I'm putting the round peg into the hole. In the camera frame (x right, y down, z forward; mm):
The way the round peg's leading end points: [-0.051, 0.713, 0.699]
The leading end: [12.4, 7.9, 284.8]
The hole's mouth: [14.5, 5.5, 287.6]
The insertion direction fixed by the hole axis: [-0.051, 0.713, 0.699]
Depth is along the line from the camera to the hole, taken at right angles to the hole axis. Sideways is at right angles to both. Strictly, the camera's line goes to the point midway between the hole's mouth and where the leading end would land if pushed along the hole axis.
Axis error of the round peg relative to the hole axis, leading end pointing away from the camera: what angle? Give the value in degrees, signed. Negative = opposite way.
0
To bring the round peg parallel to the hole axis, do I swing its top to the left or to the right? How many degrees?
0°
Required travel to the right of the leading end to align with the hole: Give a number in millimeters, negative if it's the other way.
1.7
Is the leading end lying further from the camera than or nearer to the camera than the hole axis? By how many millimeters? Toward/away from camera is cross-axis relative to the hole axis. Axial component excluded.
Nearer, 3.9 mm
